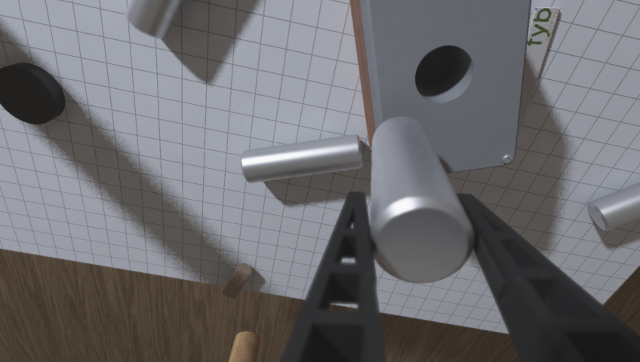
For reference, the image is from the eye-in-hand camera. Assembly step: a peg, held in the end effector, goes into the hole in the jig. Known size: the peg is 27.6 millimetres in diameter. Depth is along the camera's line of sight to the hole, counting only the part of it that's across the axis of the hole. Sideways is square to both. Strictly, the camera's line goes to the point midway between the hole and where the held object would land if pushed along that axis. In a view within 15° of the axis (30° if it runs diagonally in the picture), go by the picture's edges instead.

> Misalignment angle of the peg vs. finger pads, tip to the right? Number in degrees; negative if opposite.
6

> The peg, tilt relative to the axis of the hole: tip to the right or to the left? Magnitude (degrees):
0 deg

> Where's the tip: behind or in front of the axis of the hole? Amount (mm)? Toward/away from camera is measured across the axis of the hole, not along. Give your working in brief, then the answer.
Tip at x=399, y=142, hole at x=443, y=75
Gap along the axis ≈ 15.9 mm
Pushed straight in, it lands at x=394, y=129
Its miss has a component of 20.5 px away from the viewer
Scale that way ≈ 1.74 px/mm
Offset = 20.5 / 1.74 = 11.8 mm
Answer: Behind, 11.8 mm

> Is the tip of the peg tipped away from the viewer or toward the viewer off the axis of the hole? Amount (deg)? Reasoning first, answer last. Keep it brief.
Tip at x=399, y=142
50 mm back along its center line: x=407, y=180
If it were straight, that would be at x=418, y=196
The difference has a component of 18.4 px toward the viewer
At about 2.17 px/mm, that's 18.4 / 2.17 = 8.5 mm
Its tail end leans asin(8.5 / 50) = 10° that way, so its tip points away from the viewer
Answer: Away, 10 deg
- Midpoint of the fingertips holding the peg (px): x=408, y=198
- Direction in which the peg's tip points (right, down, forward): [0.14, -0.39, 0.91]
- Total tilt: 10 deg
